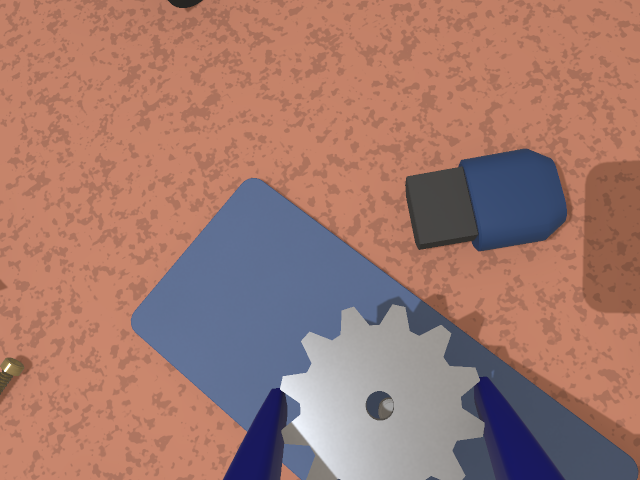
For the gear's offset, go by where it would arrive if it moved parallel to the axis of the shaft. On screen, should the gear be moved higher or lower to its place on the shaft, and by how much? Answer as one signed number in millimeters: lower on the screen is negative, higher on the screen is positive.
-1.8 mm
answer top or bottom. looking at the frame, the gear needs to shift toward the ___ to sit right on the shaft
bottom
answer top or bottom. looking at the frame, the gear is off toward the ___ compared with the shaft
top
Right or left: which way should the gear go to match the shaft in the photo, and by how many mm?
Right, 2.7 mm
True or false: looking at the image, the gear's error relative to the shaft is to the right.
False
